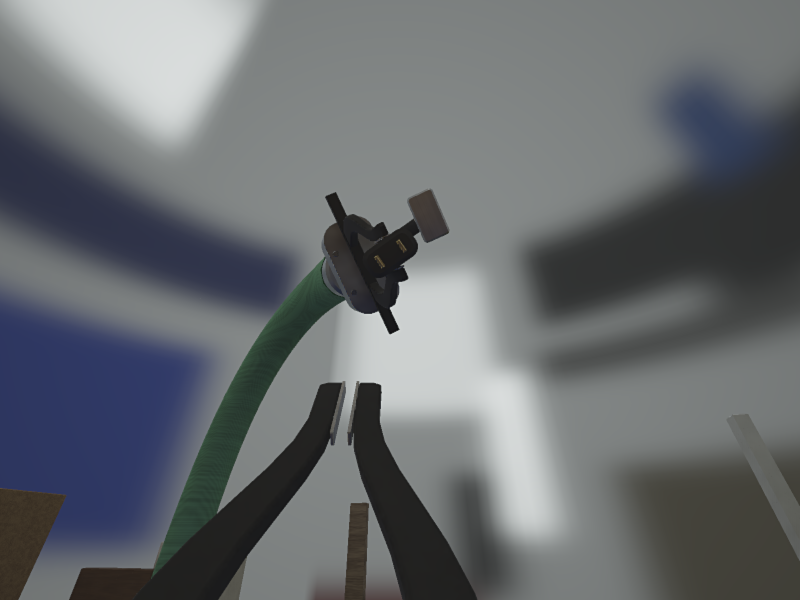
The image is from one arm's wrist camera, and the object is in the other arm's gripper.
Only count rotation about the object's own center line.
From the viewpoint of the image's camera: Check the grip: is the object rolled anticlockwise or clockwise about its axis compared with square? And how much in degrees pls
11° anticlockwise
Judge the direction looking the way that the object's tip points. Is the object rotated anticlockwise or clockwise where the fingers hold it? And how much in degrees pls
11° clockwise
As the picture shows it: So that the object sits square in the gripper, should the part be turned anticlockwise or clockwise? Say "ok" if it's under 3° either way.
Clockwise
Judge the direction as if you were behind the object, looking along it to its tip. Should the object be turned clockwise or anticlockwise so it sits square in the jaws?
Anticlockwise
